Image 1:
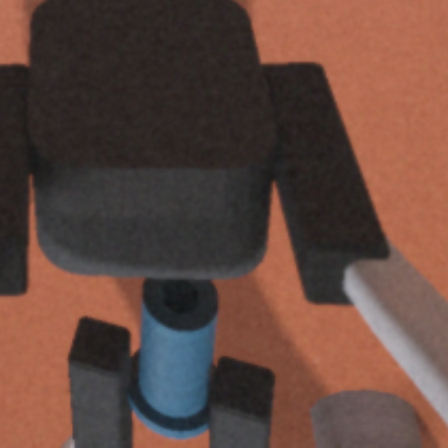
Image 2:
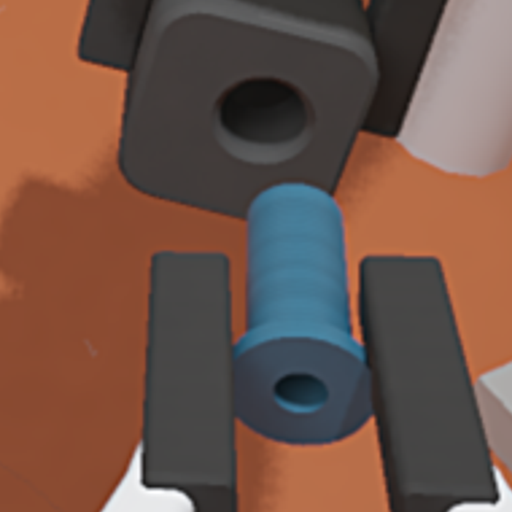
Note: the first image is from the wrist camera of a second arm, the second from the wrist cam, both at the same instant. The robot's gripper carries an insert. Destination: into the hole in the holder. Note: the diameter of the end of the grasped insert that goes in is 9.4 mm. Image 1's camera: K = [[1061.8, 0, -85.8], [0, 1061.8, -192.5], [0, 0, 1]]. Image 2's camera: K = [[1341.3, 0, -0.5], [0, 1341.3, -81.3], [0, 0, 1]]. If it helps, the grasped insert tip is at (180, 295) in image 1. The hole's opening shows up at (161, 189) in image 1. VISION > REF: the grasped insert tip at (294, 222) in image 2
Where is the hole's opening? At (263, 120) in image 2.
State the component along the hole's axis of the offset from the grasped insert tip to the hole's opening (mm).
18.5 mm

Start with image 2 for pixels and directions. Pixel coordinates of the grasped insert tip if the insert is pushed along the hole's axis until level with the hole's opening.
(285, 119)

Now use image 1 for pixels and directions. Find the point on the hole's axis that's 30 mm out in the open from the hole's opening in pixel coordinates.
(159, 344)

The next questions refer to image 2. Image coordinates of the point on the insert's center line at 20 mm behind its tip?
(299, 373)

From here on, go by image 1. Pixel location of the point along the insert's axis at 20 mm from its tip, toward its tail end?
(173, 382)

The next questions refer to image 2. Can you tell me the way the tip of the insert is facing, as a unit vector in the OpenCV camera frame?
[0.17, -0.46, 0.87]

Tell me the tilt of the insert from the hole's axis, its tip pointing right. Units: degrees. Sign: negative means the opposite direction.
2

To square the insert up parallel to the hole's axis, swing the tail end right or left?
Right

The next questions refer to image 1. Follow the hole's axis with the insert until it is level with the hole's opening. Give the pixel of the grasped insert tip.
(182, 195)

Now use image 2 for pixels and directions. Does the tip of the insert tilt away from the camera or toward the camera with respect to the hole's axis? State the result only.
Toward

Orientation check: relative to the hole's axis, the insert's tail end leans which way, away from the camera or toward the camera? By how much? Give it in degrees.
Away, 2°
